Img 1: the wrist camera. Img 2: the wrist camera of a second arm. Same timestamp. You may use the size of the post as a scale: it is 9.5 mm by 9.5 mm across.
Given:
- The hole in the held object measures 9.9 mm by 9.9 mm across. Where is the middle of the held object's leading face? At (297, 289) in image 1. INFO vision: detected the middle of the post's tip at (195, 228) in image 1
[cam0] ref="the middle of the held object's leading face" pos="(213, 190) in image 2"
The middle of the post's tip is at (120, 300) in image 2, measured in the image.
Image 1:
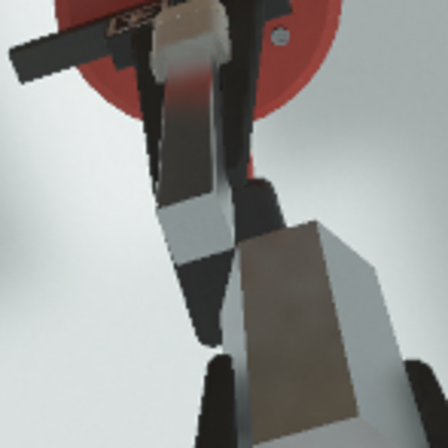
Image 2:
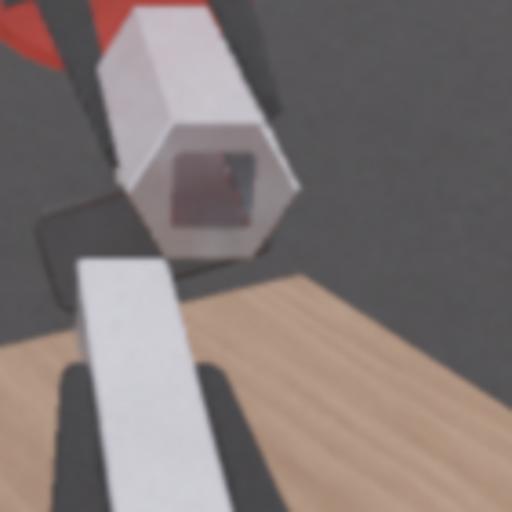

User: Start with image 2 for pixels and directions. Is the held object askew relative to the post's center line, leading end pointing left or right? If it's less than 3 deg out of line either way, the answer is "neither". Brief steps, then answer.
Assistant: Leading end at (213, 190)
30 mm back along its center line: (181, 102)
If it were straight, that would be at (181, 102)
The difference has a component of 0.0 px right
At about 7.3 px/mm, that's 0.0 / 7.3 = 0.0 mm
Its tail end leans asin(0.0 / 30) = 0° that way
Answer: neither

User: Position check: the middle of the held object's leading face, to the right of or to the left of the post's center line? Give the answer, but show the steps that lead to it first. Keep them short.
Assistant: Leading end at (213, 190), post at (120, 300)
Gap along the axis ≈ 22.9 mm
Pushed straight on, it lands at (244, 279)
Its miss has a component of 125.4 px right
Scale that way ≈ 9.51 px/mm
Offset = 125.4 / 9.51 = 13.2 mm
Answer: right

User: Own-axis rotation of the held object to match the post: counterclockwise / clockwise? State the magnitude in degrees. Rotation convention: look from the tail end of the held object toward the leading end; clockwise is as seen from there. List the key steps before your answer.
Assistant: Across its leading end, its midline runs from (131, 191) to (294, 190)
Matched to the post, that would run from (131, 190) to (294, 190)
So it's rolled about 1° clockwise
Answer: 1 deg counterclockwise

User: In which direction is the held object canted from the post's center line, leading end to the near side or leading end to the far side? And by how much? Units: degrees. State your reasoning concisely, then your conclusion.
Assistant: Leading end at (213, 190)
30 mm back along its center line: (181, 102)
If it were straight, that would be at (181, 102)
The difference has a component of 0.0 px to the far side
At about 6.77 px/mm, that's 0.0 / 6.77 = 0.0 mm
Its tail end leans asin(0.0 / 30) = 0° that way
Answer: 0 deg

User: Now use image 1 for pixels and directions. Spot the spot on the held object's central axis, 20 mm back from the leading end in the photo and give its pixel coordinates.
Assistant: (310, 369)

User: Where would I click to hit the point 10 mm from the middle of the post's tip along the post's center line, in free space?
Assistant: (195, 258)

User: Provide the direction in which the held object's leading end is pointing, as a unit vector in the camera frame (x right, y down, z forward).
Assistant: [0.01, -0.34, 0.94]

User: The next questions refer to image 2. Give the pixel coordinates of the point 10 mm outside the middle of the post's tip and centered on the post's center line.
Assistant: (112, 258)

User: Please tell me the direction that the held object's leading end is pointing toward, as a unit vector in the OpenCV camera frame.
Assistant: [0.00, 0.36, -0.93]

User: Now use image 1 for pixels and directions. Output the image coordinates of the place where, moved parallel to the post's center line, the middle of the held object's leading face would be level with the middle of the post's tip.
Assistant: (285, 217)
